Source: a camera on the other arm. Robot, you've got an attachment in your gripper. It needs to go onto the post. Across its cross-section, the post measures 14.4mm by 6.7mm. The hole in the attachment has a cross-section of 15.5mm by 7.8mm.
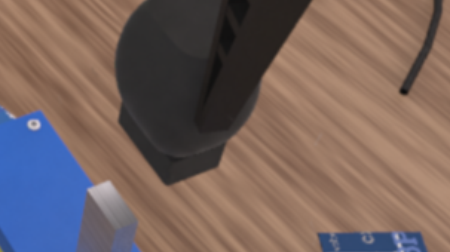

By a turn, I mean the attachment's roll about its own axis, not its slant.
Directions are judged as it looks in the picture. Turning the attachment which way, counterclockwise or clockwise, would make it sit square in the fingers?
Clockwise
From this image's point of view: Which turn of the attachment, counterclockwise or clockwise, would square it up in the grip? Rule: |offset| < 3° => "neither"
Clockwise
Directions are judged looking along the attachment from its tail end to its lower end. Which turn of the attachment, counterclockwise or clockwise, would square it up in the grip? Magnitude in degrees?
Clockwise, 16°
